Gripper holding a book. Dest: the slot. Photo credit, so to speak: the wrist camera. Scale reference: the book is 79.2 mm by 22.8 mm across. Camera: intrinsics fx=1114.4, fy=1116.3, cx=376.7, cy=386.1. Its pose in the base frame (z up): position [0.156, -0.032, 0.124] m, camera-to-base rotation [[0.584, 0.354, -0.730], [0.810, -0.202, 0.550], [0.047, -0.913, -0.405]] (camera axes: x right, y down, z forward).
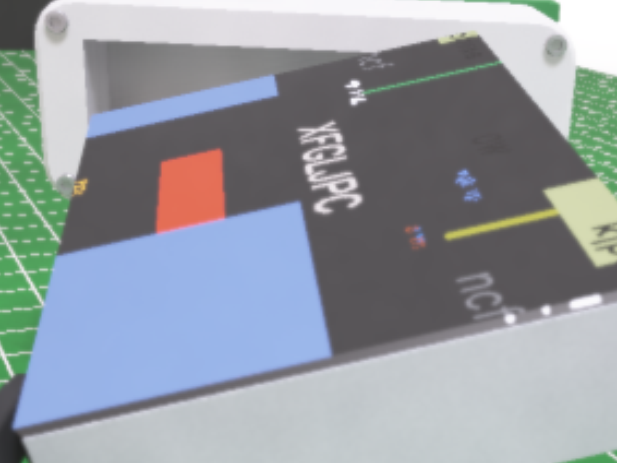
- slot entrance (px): (265, 102)
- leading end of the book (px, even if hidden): (295, 124)
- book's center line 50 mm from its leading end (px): (317, 219)
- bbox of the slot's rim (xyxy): [82, 39, 446, 161]
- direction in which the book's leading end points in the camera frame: [-0.14, -0.52, 0.84]

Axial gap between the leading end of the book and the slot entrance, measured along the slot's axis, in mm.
Unclear from nearly end-on: about 2 to 29 mm. A side view would help.
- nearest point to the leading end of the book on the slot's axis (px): (258, 120)
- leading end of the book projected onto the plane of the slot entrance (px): (299, 105)

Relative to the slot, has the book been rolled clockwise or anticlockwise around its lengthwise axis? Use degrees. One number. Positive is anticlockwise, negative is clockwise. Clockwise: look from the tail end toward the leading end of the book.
14

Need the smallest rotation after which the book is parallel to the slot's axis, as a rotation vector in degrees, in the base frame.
[-4, -6, -7]

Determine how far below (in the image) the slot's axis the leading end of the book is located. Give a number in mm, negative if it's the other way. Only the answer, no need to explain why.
0.9

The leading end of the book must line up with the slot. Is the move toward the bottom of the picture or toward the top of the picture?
up

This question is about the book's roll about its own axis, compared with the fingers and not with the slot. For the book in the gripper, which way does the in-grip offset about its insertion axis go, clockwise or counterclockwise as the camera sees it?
counterclockwise

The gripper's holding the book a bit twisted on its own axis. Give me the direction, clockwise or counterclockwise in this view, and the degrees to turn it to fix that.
Clockwise, 10°

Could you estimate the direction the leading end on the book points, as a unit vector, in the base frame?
[-0.88, 0.46, 0.13]

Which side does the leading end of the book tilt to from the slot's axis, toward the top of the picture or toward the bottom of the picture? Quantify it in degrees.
up, 8 degrees

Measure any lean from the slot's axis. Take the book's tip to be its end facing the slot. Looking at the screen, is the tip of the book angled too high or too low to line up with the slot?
Too high

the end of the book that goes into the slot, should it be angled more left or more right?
right

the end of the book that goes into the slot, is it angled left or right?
left

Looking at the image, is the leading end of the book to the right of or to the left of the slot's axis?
right

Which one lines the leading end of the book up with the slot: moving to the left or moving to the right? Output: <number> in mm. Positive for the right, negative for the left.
-7.7
